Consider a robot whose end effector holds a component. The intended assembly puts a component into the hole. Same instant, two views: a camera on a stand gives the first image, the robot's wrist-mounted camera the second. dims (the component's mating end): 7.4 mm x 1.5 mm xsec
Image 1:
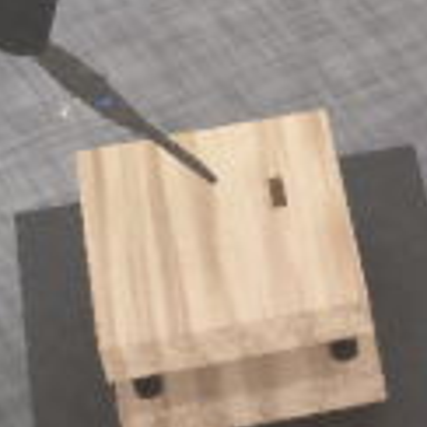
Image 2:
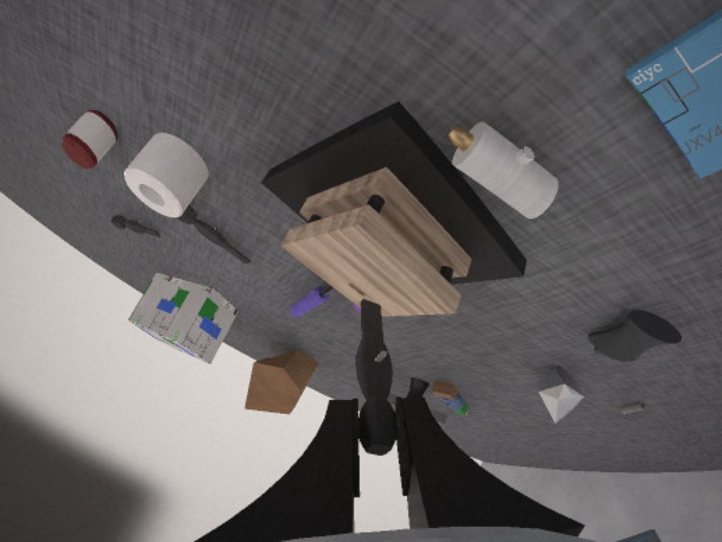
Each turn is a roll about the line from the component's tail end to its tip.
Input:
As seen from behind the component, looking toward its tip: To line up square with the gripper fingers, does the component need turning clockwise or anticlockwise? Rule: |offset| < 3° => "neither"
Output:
Anticlockwise

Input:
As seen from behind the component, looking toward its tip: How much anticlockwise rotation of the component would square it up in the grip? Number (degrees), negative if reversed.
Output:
27

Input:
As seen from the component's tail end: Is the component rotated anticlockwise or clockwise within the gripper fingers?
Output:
Clockwise
